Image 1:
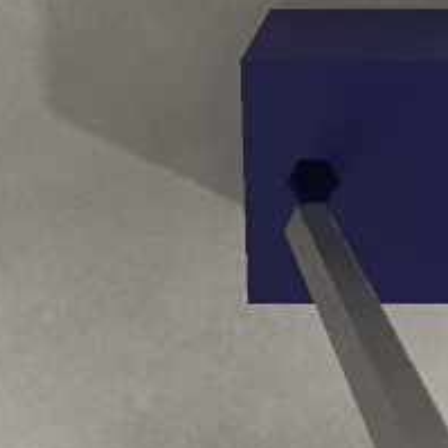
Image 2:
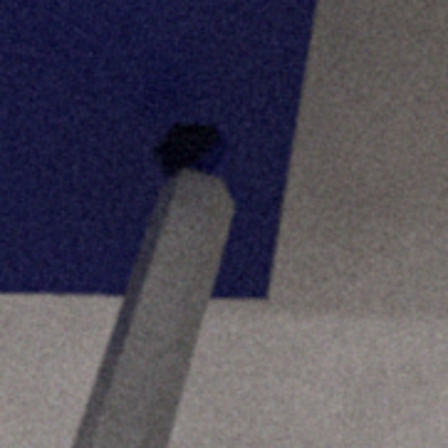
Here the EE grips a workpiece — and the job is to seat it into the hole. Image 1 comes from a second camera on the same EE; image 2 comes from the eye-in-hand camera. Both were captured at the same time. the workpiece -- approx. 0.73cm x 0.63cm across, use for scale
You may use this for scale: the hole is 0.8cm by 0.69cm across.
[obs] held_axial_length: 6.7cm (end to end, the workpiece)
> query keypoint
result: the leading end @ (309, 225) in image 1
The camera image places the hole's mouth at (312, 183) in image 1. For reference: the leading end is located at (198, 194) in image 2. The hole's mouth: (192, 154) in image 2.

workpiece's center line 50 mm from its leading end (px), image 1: (414, 441)
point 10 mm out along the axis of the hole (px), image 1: (302, 219)
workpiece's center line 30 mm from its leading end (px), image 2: (122, 437)
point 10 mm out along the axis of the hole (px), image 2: (206, 214)
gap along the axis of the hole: 9 mm
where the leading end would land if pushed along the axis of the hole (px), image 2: (186, 141)
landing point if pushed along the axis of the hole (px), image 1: (318, 193)
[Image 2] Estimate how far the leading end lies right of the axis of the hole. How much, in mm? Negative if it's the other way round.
0
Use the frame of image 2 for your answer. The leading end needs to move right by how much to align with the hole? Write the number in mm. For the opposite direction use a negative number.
0
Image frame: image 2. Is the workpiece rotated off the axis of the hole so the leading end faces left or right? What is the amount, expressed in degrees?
right, 21°
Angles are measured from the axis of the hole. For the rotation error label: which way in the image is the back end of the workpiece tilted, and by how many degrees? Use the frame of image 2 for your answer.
Left, 21°
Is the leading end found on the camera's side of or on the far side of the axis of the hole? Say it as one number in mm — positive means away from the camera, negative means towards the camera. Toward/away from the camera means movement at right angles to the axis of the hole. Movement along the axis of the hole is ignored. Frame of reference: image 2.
-2
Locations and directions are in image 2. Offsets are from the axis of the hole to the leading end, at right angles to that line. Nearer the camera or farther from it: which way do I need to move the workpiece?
Farther from it.
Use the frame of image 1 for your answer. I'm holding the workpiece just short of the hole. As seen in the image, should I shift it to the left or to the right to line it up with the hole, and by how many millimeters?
To the left, 1 mm
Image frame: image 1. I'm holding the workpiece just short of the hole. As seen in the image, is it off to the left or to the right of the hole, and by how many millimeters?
To the right, 1 mm
